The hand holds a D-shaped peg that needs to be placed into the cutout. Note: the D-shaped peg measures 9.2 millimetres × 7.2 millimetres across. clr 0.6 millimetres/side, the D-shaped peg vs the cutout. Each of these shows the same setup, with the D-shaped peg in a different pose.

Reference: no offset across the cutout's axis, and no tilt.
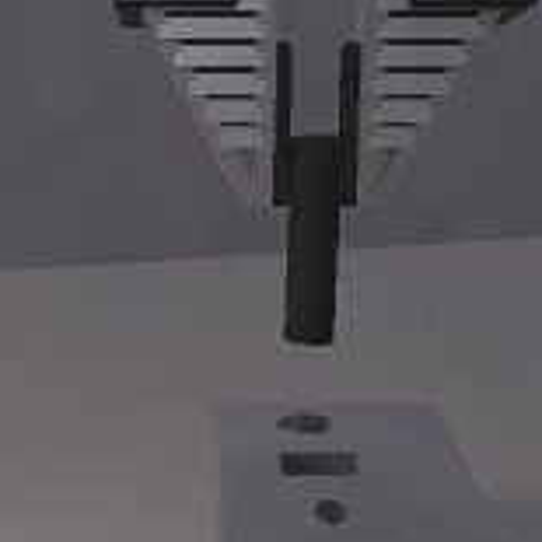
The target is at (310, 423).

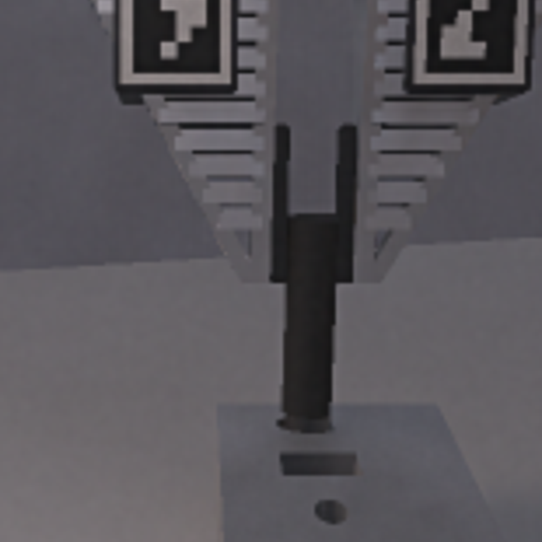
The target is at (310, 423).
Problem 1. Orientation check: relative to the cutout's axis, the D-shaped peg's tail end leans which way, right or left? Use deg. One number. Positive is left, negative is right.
0

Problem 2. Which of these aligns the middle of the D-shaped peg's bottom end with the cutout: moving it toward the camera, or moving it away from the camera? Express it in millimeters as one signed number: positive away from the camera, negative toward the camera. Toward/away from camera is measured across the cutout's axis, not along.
0
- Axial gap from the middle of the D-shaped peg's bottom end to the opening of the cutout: 2 mm

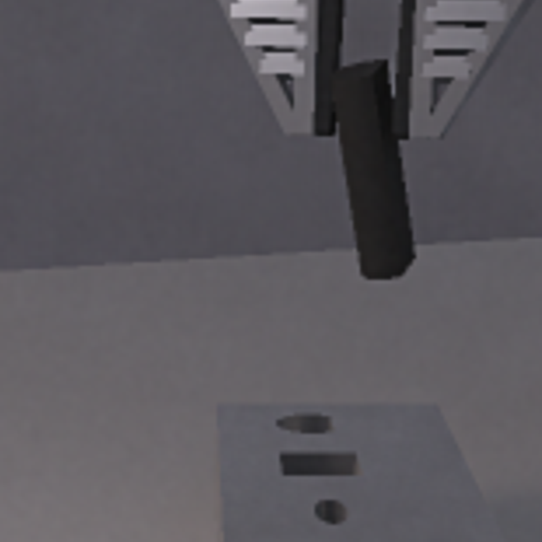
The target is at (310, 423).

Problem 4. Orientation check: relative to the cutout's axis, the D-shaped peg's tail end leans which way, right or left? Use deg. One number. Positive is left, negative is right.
12
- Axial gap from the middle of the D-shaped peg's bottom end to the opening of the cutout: 24 mm

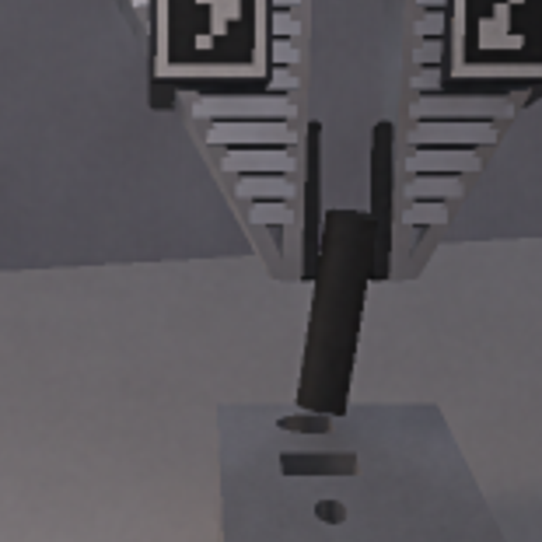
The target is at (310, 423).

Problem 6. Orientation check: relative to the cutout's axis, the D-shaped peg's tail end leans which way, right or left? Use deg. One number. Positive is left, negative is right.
-7
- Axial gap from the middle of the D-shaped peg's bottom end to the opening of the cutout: 3 mm

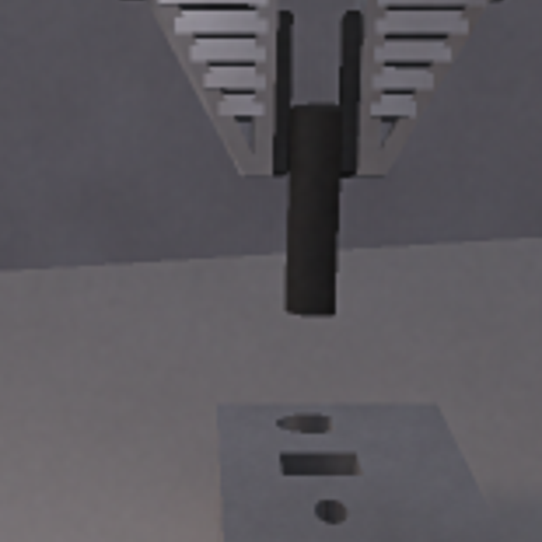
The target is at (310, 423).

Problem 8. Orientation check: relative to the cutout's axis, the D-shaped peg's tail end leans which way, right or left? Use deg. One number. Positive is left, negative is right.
0

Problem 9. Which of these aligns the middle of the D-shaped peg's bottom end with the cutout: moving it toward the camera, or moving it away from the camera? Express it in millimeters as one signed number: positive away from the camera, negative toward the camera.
0
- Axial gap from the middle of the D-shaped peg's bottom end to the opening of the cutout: 17 mm

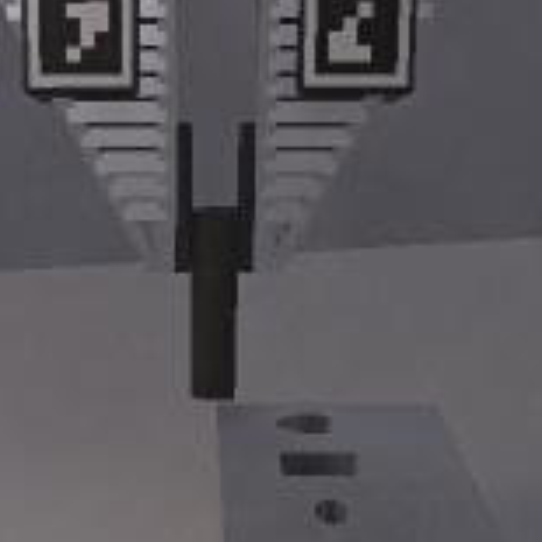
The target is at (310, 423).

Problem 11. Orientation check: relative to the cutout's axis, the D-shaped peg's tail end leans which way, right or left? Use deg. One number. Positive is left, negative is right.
0

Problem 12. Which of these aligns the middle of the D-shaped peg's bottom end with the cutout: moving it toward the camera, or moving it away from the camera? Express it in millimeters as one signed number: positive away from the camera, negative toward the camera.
-14
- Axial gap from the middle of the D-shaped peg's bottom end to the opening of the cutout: 1 mm

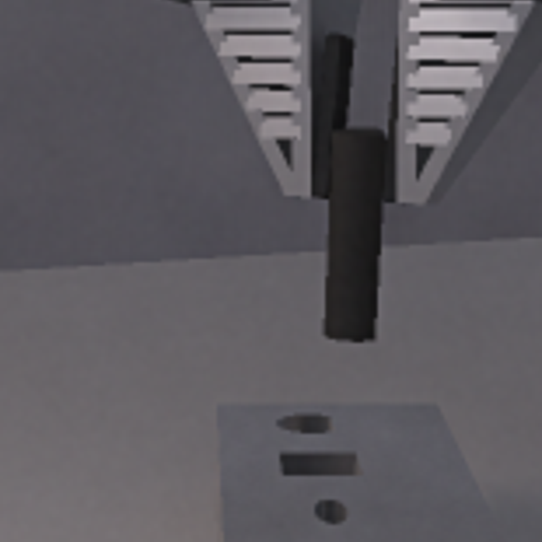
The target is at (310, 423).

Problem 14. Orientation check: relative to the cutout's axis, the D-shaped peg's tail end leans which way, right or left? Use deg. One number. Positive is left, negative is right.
0

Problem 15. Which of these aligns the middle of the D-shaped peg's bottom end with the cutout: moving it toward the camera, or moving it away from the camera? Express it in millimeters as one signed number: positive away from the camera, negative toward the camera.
3
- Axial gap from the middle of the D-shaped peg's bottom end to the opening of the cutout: 15 mm

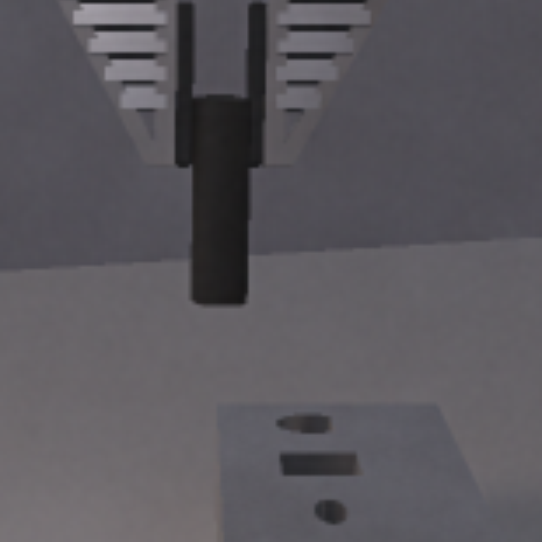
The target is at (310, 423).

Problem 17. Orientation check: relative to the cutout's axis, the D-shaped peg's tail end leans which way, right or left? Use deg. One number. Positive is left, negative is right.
0

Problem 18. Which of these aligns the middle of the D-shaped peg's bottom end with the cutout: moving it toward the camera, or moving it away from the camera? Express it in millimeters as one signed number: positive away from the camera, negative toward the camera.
-1
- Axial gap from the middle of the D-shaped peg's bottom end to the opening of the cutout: 19 mm
